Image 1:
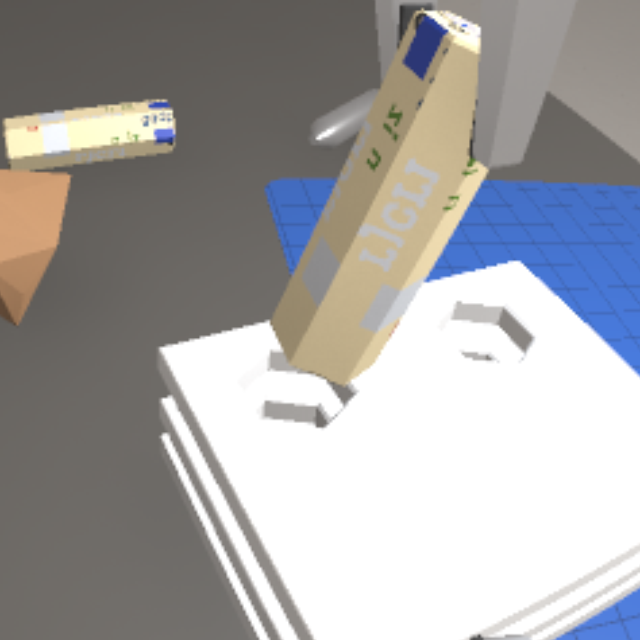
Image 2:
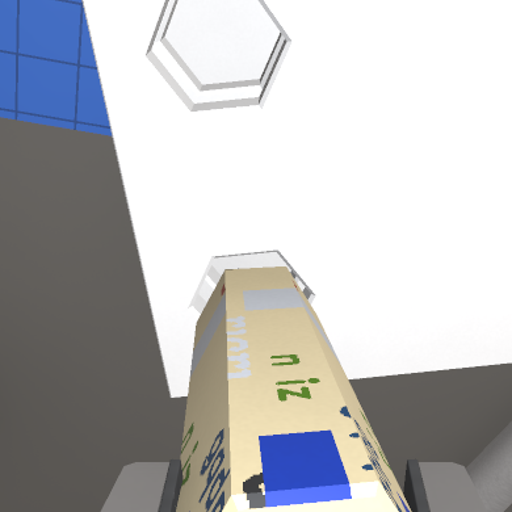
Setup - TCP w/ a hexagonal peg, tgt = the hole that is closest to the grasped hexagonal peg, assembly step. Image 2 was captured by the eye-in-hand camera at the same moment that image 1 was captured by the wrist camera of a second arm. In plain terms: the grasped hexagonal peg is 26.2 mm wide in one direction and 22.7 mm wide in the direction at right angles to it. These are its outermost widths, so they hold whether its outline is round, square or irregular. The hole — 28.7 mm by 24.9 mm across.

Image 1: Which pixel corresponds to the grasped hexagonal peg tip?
[320, 347]
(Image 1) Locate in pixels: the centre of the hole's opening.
[295, 384]
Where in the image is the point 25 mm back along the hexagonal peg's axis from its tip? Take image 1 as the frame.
[366, 263]
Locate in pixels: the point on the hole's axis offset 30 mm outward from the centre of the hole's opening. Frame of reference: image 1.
[309, 286]
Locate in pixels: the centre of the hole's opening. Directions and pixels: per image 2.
[251, 302]
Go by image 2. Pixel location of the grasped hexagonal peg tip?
[257, 317]
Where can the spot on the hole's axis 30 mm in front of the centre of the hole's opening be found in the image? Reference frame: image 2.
[248, 388]
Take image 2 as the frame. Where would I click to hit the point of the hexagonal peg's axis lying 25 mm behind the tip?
[265, 364]
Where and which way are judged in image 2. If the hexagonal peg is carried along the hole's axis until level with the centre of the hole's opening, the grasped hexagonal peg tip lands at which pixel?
[257, 286]
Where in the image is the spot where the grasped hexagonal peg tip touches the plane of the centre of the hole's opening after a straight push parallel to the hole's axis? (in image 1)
[314, 385]
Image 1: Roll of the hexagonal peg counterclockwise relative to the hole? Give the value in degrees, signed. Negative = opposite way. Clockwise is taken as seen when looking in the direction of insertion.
-5
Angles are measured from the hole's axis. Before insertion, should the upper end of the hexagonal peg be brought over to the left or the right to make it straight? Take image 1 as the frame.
left
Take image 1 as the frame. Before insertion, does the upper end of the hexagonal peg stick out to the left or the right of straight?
right
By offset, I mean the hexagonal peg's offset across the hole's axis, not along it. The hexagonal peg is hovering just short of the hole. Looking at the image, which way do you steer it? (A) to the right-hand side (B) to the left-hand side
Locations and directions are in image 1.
B
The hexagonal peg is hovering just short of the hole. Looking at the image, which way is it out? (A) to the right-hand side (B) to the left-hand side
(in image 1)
A
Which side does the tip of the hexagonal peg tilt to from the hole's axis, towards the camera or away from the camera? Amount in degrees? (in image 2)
16° away
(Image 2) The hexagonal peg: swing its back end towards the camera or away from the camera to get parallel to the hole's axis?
Away
